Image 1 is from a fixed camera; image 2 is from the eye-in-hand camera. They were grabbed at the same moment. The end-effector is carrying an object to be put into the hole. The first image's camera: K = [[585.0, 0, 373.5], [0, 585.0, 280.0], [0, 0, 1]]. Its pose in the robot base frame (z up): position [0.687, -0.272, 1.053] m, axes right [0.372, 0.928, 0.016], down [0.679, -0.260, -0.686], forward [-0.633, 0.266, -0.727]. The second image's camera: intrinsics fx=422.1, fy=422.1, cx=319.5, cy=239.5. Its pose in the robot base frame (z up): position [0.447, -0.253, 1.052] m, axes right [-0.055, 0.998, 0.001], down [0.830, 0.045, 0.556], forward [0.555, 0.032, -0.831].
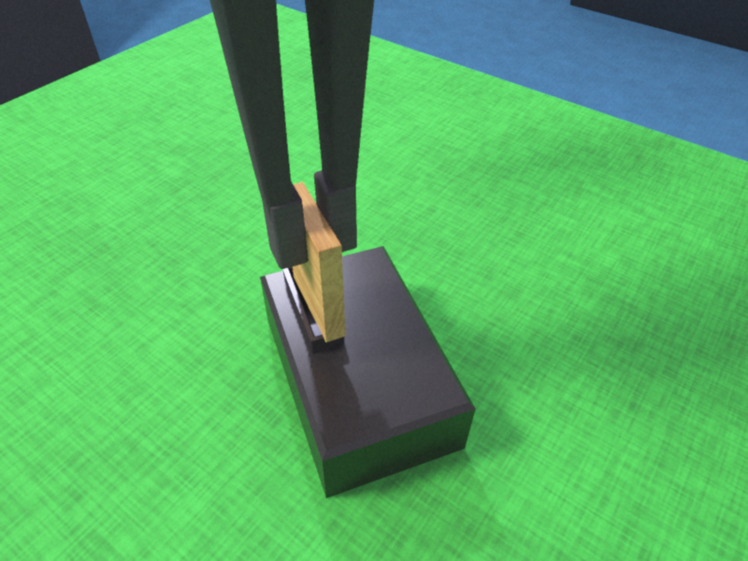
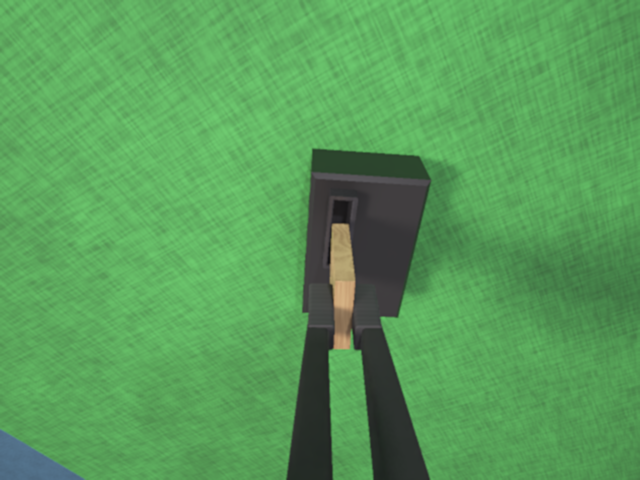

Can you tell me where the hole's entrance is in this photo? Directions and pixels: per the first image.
[311, 297]
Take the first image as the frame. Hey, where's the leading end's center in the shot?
[318, 305]
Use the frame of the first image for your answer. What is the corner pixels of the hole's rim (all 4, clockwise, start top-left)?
[288, 267], [308, 262], [337, 329], [314, 335]
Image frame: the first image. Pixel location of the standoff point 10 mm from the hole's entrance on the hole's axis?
[310, 277]
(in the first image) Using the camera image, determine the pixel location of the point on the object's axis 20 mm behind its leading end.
[314, 263]
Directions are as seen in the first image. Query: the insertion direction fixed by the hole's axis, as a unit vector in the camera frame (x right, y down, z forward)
[-0.02, 0.69, 0.73]
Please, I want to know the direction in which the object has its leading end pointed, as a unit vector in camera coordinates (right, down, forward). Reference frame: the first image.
[0.00, 0.71, 0.71]
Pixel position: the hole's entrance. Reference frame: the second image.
[339, 234]
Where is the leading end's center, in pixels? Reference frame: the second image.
[338, 256]
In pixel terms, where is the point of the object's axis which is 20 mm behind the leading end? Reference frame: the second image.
[340, 283]
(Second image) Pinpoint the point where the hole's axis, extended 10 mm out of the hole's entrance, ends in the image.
[340, 247]
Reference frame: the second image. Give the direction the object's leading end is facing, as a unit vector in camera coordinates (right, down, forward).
[0.00, -0.53, 0.85]
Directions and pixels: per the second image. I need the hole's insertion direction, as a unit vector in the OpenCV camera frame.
[0.00, -0.56, 0.83]
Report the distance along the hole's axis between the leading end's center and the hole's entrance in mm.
4.4 mm
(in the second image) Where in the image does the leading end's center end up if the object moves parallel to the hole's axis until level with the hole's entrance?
[338, 250]
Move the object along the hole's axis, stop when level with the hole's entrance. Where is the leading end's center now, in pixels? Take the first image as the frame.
[319, 313]
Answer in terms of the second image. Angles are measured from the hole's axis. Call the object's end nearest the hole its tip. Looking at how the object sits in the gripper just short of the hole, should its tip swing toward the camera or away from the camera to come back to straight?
Its tip should swing 1.7° toward the camera.
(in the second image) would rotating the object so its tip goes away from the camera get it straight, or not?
no
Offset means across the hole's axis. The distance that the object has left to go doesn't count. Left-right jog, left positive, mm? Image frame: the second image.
-1.0 mm
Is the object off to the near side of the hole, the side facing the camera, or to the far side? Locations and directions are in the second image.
far
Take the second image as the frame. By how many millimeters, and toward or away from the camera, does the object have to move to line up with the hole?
8.3 mm toward the camera.
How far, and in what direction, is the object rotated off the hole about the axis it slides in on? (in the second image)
3.1 degrees counterclockwise
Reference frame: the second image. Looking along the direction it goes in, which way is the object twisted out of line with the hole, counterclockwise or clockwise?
It's twisted 3.1° counterclockwise out of line.
